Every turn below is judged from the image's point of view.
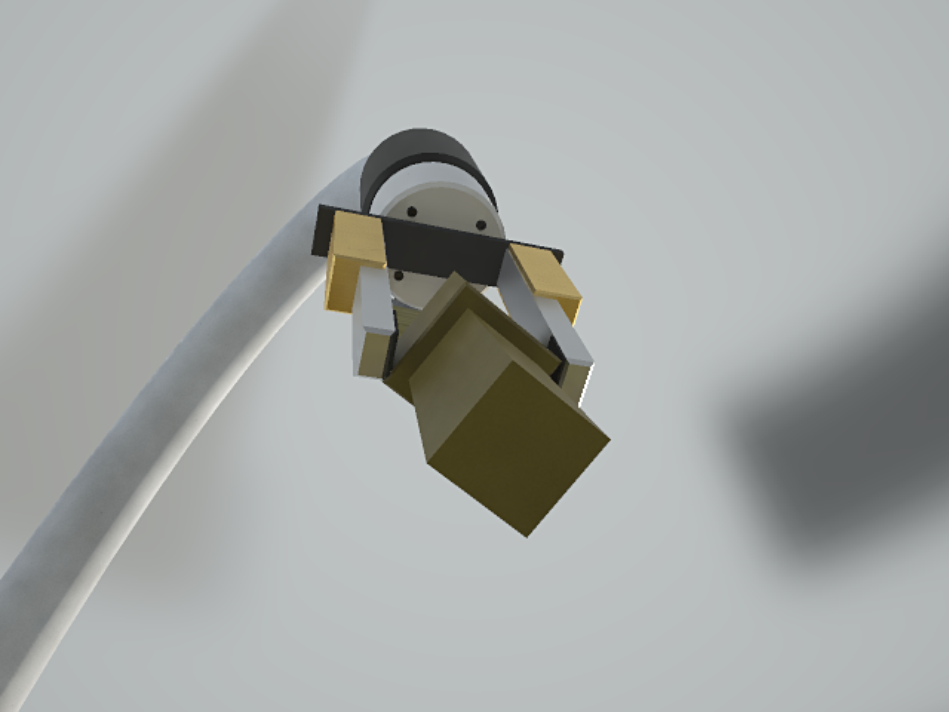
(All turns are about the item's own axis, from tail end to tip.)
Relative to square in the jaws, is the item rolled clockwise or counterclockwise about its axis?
clockwise
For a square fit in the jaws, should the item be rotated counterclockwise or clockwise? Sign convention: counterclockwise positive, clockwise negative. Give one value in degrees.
29
